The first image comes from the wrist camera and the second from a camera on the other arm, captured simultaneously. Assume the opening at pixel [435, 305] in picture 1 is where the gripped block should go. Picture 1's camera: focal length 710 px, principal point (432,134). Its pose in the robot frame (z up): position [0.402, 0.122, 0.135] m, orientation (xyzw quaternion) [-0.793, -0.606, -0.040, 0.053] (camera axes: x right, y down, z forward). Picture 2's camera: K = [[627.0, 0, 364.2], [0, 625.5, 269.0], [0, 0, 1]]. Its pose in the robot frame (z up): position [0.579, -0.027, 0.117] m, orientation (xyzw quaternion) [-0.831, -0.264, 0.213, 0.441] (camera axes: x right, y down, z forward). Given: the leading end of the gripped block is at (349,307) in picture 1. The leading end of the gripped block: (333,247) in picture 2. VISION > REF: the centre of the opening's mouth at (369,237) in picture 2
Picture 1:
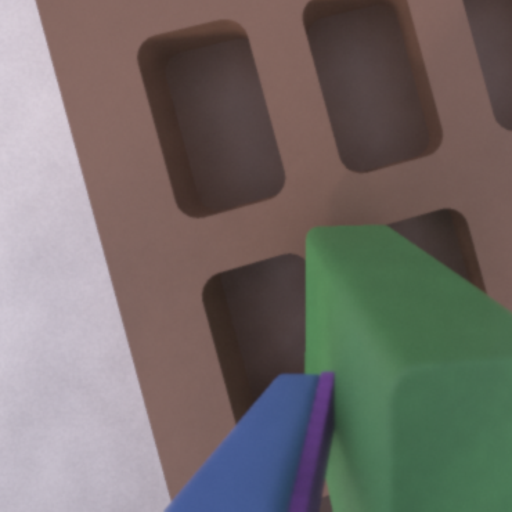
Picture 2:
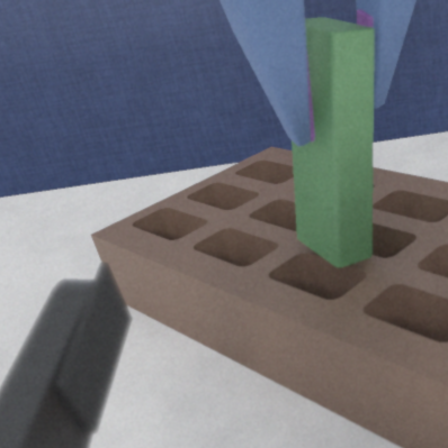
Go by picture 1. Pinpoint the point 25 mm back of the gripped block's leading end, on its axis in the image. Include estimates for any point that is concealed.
(372,348)

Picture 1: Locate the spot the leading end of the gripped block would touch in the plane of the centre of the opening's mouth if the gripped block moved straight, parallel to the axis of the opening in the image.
(349,305)

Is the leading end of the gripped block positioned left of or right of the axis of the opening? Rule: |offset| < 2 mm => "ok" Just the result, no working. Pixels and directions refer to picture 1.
left

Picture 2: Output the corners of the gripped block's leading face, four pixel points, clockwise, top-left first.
(295,238), (329,227), (374,256), (338,269)

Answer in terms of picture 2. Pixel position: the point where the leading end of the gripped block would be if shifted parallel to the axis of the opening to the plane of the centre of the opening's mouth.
(334,252)

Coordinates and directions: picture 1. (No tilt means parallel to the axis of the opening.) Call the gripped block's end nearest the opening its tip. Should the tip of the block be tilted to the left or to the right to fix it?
The tip should be tilted to the right.

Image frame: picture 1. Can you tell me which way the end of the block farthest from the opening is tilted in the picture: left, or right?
Right

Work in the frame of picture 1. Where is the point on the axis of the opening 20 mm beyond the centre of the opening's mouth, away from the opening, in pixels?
(451,330)

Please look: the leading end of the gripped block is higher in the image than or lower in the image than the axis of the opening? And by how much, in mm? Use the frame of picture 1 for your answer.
0 mm

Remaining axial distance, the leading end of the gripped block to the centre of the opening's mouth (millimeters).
2 mm

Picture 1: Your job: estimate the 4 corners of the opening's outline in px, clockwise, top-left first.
(359,232), (462,202), (509,377), (408,410)

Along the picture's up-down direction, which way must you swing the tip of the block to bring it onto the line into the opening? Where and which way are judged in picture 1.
Downward

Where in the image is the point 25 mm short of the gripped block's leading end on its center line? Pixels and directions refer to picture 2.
(332,185)

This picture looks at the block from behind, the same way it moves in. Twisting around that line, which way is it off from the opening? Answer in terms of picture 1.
Clockwise.

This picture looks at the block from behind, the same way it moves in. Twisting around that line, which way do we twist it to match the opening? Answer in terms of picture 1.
Counterclockwise.

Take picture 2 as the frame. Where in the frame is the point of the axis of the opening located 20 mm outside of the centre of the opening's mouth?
(363,191)

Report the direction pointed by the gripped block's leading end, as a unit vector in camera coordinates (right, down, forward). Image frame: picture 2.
[0.00, 0.87, 0.49]

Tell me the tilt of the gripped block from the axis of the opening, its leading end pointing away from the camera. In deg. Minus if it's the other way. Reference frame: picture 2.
-2

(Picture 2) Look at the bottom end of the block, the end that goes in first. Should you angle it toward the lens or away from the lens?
away

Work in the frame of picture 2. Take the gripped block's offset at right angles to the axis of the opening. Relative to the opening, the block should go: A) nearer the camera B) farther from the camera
B

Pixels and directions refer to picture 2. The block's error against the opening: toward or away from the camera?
Toward
